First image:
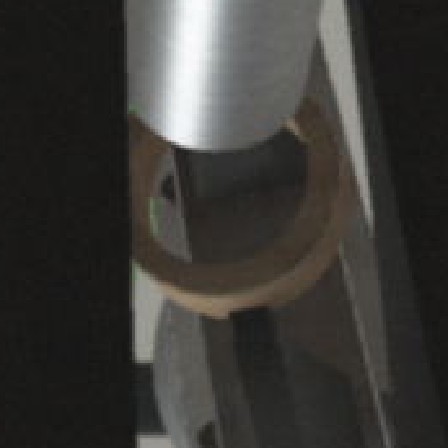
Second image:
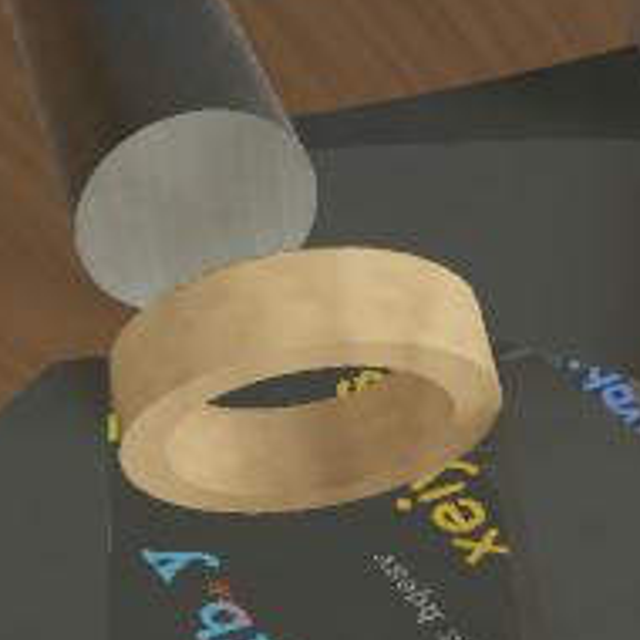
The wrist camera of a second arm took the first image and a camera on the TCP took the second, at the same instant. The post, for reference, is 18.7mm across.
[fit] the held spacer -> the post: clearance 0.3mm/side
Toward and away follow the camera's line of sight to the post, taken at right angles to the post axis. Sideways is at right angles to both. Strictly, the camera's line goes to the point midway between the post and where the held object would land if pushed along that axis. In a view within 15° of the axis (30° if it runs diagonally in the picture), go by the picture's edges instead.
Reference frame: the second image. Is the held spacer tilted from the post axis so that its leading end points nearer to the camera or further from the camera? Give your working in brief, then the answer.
Leading end at (291, 345)
10 mm back along its center line: (317, 477)
If it were straight, that would be at (335, 444)
The difference has a component of 31.7 px further from the camera
At about 10.44 px/mm, that's 31.7 / 10.44 = 3.0 mm
Its rear end leans asin(3.0 / 10) = 17° that way, so its leading end points nearer to the camera
Answer: nearer

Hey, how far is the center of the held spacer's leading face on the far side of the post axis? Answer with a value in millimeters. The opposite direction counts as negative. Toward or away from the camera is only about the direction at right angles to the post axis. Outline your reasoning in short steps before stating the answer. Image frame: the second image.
The second image: leading end at (291, 345), post at (197, 216)
The first image: leading end at (217, 171), post at (210, 66)
Let g be the gap along the axis, d the offset away from the second image's camera, and s the offset to the right in the second image
s ≈ 2.7 mm
In the second image it looks 10.7 mm out along the axis: 0.62 g + 0.79 d - 0.01 s = 10.7
In the first image it looks 2.1 mm across the axis (right is positive): 1.0 d - 0.05 s = 2.1
Solving: g = 14.5 mm, d = 2.2 mm
Answer: +2.2

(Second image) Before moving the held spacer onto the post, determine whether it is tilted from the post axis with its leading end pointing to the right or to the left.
right
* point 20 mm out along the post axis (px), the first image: (197, 171)
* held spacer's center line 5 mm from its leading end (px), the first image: (229, 189)
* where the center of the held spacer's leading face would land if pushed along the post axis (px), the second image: (238, 223)
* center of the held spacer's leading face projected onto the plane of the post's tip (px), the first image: (229, 93)
